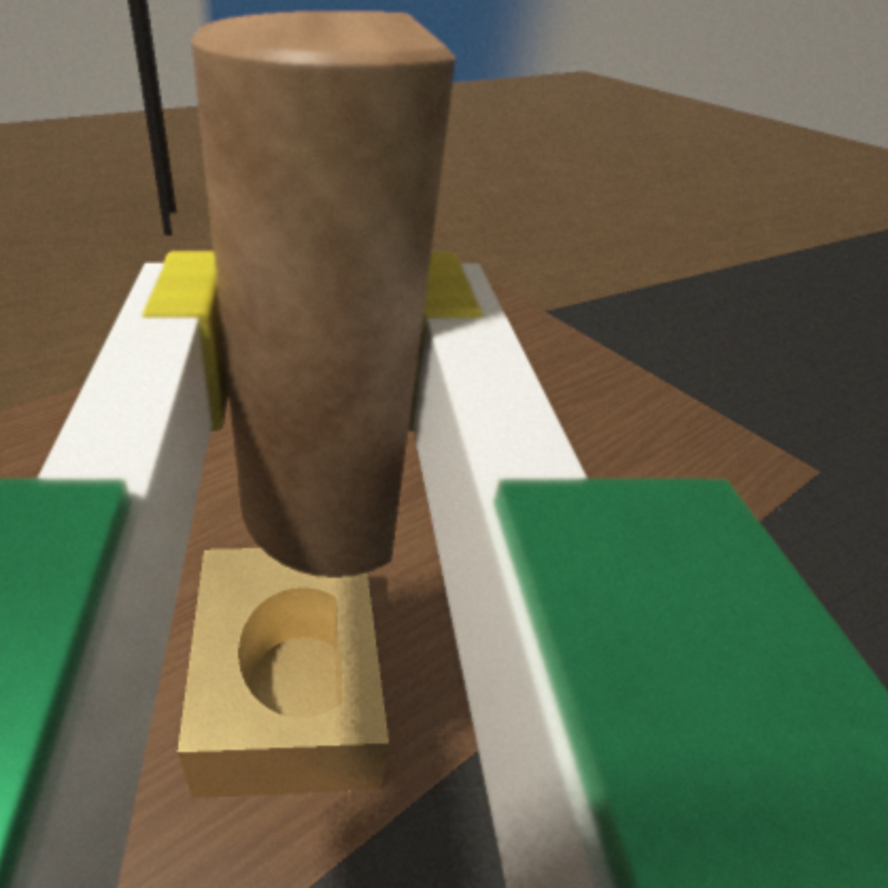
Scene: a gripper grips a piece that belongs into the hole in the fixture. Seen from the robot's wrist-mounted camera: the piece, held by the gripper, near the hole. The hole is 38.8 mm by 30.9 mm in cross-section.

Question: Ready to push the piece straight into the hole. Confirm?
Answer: Not yet. Roll the piece 2° counterclockwise, as seen from its rear end. Move the piece 7.1 mm left and 13.1 mm farther from the camera. Then guide it straight in.

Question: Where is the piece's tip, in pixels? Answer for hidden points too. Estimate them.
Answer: (331, 497)

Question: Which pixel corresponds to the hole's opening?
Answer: (302, 646)

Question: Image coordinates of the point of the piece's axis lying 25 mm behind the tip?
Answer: (334, 405)

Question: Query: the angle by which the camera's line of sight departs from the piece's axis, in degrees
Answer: 39

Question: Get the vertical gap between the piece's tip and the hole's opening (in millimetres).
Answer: 85.0

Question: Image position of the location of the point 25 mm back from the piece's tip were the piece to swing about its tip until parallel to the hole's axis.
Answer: (334, 405)

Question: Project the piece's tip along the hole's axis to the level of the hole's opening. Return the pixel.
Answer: (326, 693)
